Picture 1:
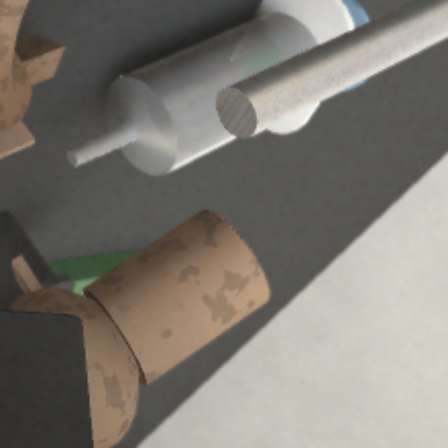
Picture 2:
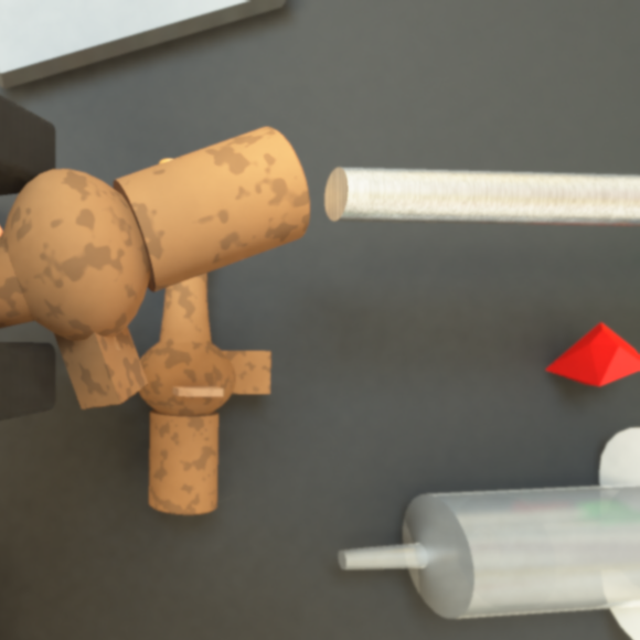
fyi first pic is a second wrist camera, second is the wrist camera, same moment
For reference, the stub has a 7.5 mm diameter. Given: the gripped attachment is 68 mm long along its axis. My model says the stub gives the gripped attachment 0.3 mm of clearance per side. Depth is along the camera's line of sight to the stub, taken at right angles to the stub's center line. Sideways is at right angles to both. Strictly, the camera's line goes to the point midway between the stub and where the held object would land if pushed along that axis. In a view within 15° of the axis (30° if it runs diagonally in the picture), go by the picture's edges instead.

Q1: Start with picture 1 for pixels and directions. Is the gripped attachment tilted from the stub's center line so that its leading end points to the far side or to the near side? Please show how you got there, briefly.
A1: If it were straight, the gripped attachment would be seen about 53° from end-on
It's seen about 73° from end-on
Its tail end leans 73 - 53 = 20° to the far side, so its leading end points to the near side
=> near side

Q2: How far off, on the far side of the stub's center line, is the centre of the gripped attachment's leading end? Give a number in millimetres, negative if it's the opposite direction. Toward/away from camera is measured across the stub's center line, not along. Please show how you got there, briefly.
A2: Picture 1: leading end at [235, 254], stub at [236, 112]
Picture 2: leading end at [281, 183], stub at [336, 194]
Let g be the gap along the axis, d the offset away from picture 1's camera, and s the offset downward in picture 1
s ≈ 15.9 mm
In picture 1 it looks 8.2 mm out along the axis: 0.75 g + 0.65 d - 0.05 s = 8.2
In picture 2 it looks -1.1 mm across the axis (down is positive): 1.0 d + 0.08 s = -1.1
Solving: g = 14.0 mm, d = -2.4 mm
=> -2.4

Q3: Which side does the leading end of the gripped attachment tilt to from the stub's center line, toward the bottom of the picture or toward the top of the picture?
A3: up

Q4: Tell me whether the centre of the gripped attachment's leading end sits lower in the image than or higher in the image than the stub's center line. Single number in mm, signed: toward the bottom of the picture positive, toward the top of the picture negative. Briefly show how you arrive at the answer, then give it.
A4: Leading end at [235, 254], stub at [236, 112]
Gap along the axis ≈ 14.0 mm
Pushed straight on, it lands at [308, 211]
Its miss has a component of 120.7 px toward the bottom of the picture
Scale that way ≈ 7.6 px/mm
Offset = 120.7 / 7.6 = 15.9 mm
=> 15.9
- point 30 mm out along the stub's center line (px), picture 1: [67, 194]
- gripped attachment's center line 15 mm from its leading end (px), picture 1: [137, 320]
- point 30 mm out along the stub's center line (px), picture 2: [127, 189]
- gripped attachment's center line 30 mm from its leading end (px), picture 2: [38, 271]
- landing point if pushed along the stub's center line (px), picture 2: [396, 186]
